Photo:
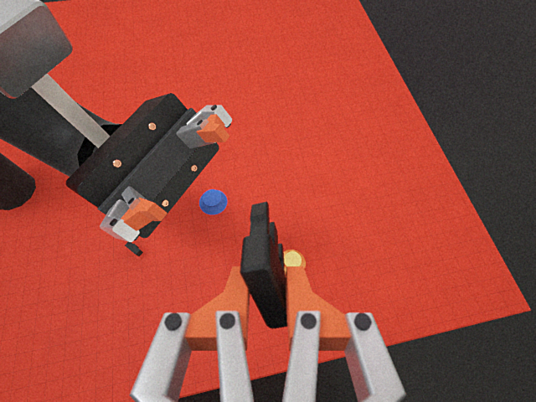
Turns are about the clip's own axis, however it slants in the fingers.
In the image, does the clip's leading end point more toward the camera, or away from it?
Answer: away
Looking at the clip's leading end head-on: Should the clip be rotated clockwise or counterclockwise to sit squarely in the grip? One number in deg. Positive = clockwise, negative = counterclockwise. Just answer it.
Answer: -16
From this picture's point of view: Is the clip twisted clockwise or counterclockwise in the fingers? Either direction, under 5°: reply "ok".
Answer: counterclockwise
